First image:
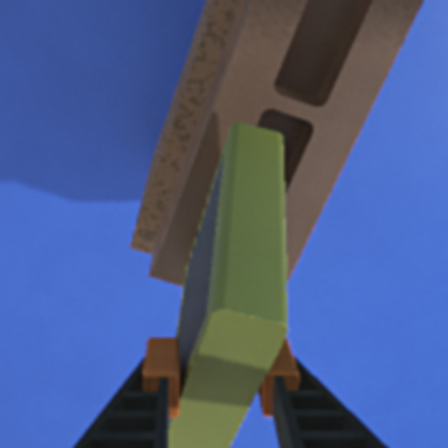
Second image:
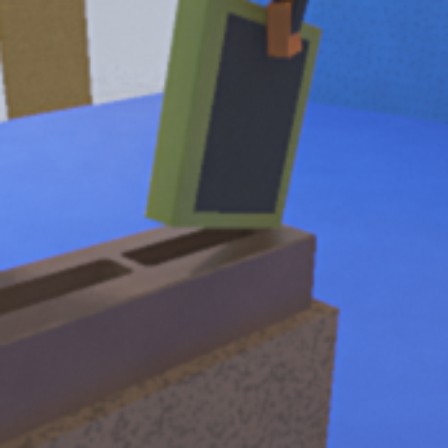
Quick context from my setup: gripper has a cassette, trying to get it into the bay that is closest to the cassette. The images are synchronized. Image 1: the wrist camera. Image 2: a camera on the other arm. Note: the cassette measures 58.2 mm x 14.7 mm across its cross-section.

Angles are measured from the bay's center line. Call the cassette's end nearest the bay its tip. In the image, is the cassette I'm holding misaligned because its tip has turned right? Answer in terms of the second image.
No
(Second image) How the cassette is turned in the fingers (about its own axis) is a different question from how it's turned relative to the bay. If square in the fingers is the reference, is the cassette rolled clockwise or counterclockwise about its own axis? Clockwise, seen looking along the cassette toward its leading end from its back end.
Clockwise
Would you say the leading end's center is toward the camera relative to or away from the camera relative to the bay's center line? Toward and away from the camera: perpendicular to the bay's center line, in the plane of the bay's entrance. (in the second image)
Toward
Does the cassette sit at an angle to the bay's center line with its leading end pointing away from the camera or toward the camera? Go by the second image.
Toward
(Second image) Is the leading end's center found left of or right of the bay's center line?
Right
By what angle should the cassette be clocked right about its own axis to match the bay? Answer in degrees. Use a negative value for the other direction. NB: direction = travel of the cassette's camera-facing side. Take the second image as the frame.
-5
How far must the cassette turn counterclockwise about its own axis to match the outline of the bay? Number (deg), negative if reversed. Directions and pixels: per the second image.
-5
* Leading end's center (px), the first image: [229, 209]
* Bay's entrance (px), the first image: [252, 204]
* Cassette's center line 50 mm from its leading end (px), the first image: [219, 338]
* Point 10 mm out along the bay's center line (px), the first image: [255, 217]
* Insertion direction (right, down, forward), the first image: [0.06, -0.41, 0.91]
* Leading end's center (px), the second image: [217, 222]
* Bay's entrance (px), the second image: [200, 239]
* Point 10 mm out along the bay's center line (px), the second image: [200, 212]
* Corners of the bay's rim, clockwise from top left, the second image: [117, 254], [244, 216], [275, 227], [148, 268]
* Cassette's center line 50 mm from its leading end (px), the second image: [245, 69]
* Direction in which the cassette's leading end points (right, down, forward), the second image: [-0.20, 0.94, 0.29]
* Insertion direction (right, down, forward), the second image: [-0.03, 0.88, 0.47]
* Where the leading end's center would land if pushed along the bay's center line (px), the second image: [217, 245]
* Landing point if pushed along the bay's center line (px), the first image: [229, 198]
